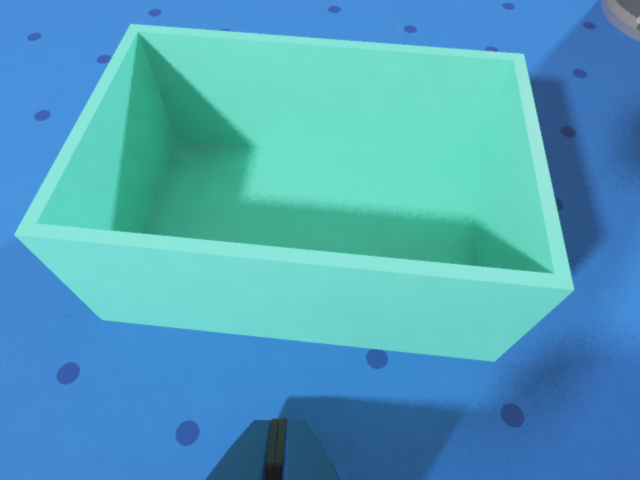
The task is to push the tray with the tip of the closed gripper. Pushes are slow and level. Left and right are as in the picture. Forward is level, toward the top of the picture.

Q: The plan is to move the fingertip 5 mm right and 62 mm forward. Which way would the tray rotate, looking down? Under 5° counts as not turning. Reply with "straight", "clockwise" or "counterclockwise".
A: straight
